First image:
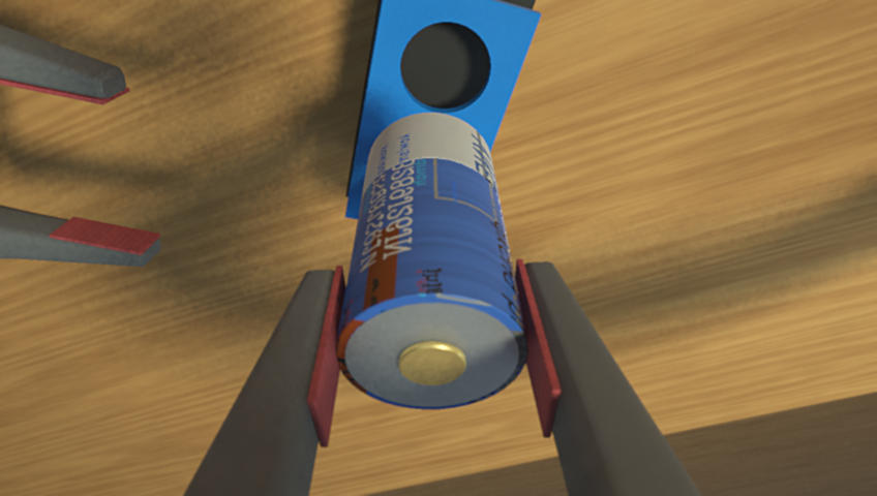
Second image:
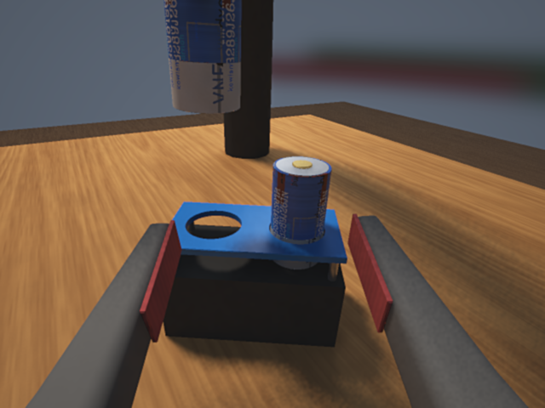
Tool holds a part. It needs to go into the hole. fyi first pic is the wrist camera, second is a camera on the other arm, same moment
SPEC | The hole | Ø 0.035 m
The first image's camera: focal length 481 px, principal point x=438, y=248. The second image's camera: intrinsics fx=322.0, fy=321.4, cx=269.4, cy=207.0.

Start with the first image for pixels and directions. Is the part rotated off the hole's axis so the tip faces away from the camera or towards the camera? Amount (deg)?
1° towards
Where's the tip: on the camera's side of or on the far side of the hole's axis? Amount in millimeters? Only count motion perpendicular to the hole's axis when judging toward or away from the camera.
1.0 mm to the camera's side
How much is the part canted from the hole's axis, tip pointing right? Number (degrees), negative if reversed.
1
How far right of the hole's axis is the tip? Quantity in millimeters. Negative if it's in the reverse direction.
-7.8
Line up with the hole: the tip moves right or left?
right
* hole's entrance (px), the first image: x=445, y=70
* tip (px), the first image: x=430, y=169
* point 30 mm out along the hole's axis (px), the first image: x=450, y=102
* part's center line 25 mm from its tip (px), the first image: x=430, y=228
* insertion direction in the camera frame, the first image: [-0.04, -0.65, 0.76]
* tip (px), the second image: x=207, y=106
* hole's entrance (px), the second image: x=213, y=223
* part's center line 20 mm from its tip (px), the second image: x=205, y=63
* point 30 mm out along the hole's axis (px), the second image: x=211, y=179
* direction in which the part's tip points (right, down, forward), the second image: [-0.06, 0.88, 0.48]
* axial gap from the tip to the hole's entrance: 73.1 mm
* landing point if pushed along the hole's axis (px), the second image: x=214, y=230
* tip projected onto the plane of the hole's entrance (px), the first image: x=425, y=69
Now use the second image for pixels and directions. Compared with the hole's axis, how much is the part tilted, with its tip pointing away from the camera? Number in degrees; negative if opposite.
1
